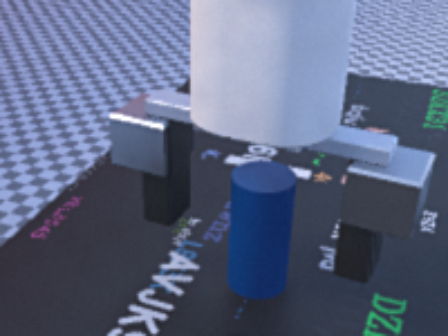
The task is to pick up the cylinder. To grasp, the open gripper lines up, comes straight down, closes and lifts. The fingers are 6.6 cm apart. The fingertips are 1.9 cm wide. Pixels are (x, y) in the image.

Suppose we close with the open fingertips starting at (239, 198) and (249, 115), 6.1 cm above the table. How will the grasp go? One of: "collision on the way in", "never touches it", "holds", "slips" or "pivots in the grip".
never touches it
